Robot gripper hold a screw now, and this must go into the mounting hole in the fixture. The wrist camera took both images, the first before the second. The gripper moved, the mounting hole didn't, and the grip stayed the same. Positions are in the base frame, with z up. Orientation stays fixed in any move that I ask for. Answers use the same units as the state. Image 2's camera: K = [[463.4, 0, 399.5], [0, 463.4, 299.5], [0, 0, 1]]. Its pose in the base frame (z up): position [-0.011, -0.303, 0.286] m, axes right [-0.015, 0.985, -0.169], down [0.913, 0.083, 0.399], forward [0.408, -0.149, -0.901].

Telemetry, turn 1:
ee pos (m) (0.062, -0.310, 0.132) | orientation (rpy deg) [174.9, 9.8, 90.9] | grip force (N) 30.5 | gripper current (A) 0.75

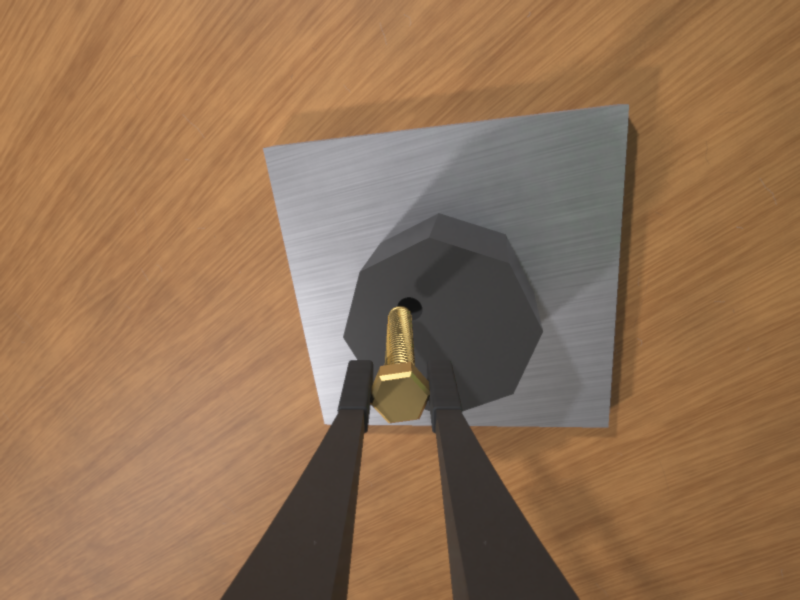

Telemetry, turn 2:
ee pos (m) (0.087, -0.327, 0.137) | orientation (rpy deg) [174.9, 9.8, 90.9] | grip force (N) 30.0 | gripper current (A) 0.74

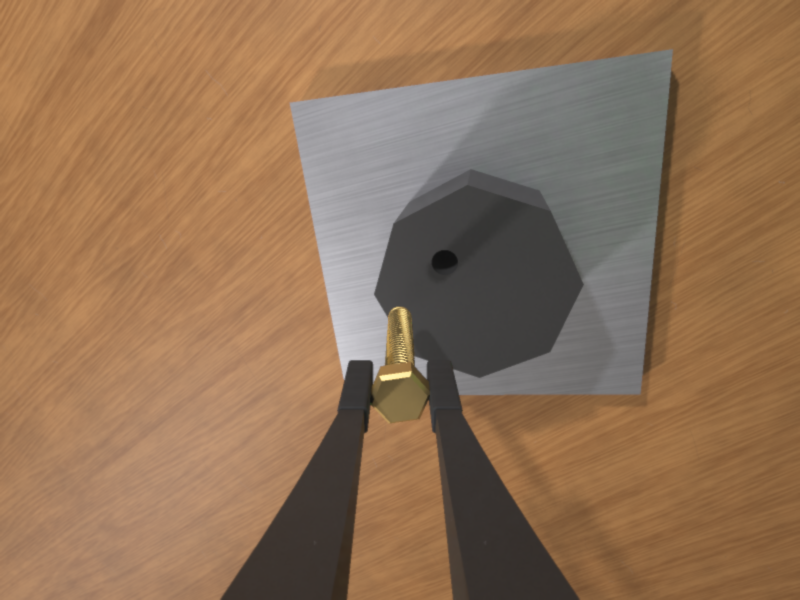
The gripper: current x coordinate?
0.087 m

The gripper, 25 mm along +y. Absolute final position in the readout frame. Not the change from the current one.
(0.087, -0.302, 0.137)

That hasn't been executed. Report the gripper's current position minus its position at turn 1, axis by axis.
(0.025, -0.017, 0.005)
